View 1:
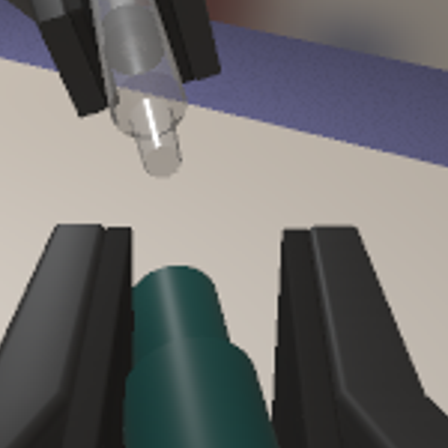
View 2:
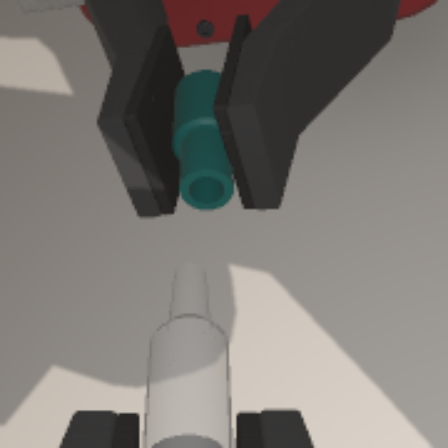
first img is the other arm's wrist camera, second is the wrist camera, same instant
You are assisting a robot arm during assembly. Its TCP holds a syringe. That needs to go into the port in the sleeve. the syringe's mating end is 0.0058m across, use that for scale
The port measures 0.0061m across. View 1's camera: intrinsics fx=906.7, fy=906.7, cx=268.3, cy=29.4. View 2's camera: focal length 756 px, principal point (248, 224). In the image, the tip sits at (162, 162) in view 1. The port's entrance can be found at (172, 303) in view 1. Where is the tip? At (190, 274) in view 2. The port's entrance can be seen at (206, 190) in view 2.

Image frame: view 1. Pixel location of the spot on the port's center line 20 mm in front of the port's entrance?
(151, 198)
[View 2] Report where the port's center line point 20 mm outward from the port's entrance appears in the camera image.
(207, 276)
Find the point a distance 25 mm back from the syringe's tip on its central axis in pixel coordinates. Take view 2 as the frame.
(188, 415)
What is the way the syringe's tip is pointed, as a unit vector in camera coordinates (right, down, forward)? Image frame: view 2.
[-0.05, -0.63, 0.77]
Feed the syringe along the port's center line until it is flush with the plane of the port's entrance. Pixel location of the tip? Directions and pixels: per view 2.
(191, 176)
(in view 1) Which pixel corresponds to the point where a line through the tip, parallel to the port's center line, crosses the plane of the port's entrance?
(189, 272)
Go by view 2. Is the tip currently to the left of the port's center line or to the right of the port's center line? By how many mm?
left, 2.5 mm
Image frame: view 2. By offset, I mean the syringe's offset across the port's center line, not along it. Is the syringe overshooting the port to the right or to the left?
left
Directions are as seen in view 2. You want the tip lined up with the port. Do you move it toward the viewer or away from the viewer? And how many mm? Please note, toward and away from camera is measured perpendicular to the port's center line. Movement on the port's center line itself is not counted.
away, 3.0 mm
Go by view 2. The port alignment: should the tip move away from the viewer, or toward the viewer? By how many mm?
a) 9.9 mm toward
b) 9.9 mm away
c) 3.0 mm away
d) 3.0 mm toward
c
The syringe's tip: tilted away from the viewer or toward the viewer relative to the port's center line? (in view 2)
away
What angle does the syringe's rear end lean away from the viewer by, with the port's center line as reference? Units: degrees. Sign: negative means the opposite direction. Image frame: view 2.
-4.5
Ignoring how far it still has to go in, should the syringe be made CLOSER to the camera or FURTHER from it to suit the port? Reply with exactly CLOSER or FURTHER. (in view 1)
FURTHER
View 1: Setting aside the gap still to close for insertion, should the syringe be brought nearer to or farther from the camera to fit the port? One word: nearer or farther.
farther
